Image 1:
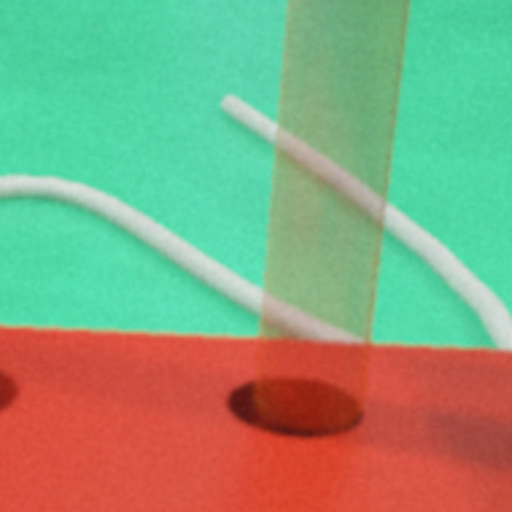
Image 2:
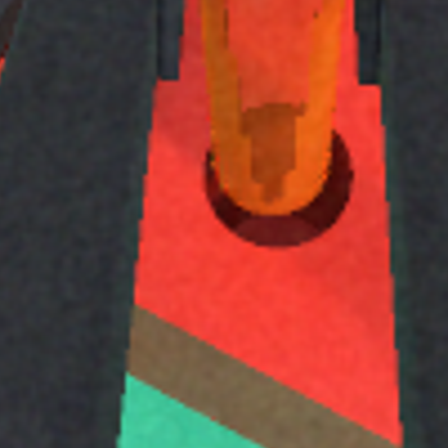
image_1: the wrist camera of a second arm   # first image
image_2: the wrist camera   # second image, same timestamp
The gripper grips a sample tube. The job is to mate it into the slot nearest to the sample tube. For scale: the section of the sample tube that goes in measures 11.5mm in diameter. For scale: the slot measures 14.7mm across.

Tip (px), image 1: [307, 409]
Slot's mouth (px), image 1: [295, 406]
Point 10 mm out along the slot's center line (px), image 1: [303, 319]
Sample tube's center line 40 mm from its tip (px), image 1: [345, 34]
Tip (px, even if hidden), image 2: [271, 160]
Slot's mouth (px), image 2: [278, 175]
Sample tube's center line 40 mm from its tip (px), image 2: [271, 29]
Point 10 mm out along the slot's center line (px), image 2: [279, 146]
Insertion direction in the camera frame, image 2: [-0.04, 0.35, 0.94]
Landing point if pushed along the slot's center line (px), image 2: [271, 161]
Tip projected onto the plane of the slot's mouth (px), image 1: [307, 410]

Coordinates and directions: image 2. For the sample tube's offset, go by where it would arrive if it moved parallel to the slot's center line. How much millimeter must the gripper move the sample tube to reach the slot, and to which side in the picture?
1 mm to the right

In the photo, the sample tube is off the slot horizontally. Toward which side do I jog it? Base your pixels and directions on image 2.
The right side

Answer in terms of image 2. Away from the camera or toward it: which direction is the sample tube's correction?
Toward the camera.
